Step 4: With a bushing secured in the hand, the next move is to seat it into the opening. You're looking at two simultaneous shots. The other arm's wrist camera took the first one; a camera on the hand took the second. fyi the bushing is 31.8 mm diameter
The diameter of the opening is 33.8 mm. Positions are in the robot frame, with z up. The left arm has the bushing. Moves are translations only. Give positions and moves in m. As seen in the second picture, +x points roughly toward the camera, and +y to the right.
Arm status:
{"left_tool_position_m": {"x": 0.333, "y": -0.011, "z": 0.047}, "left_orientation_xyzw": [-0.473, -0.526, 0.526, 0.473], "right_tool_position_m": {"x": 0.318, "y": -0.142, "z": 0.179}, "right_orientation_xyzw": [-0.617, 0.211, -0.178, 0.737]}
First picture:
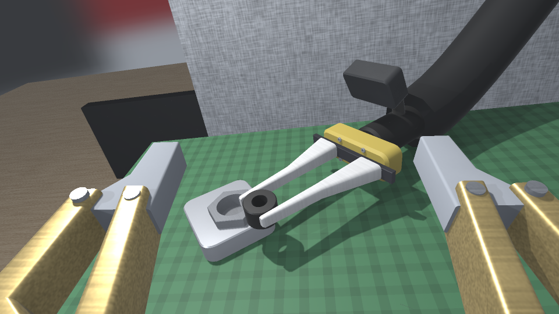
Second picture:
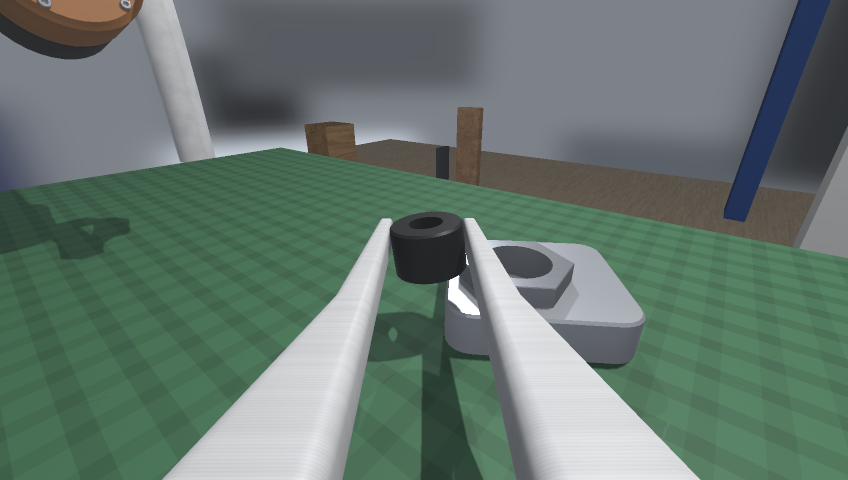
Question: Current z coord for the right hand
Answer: 0.179
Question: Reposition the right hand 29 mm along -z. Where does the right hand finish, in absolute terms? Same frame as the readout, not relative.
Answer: {"x": 0.318, "y": -0.142, "z": 0.150}
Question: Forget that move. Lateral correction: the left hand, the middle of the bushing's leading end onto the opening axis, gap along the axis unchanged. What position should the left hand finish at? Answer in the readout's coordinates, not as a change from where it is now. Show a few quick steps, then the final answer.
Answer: Now at {"x": 0.333, "y": -0.011, "z": 0.047}
Move by {"x": -0.016, "y": 0.040, "z": 0.000}
x: 0.333 - 0.016 = 0.317
y: -0.011 + 0.040 = 0.029
z: 0.047 + 0.000 = 0.047
Final answer: {"x": 0.317, "y": 0.029, "z": 0.047}
